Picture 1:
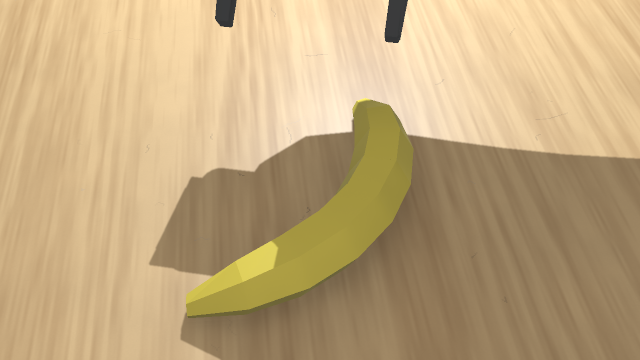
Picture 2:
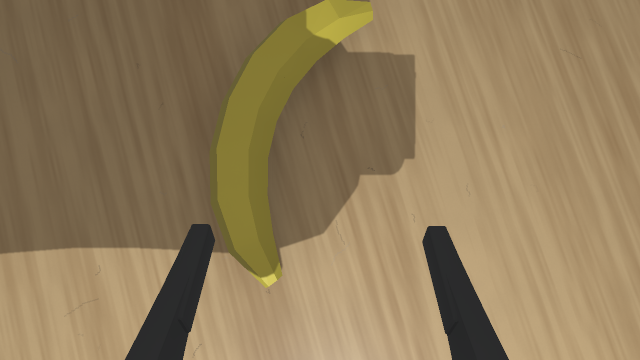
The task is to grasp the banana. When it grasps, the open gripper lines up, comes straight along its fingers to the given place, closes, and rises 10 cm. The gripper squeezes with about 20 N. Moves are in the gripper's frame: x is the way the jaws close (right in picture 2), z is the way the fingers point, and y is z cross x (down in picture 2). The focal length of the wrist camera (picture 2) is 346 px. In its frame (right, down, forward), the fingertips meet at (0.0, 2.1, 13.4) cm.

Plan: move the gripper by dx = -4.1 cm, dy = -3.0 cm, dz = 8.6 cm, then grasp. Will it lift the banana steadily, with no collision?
No

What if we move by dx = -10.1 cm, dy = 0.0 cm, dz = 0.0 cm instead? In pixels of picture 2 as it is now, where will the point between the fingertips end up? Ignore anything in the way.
(59, 231)

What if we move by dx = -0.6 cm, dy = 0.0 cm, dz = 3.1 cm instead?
(306, 177)

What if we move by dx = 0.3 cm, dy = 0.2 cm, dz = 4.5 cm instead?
(326, 161)

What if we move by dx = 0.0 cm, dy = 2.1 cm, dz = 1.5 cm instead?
(318, 234)
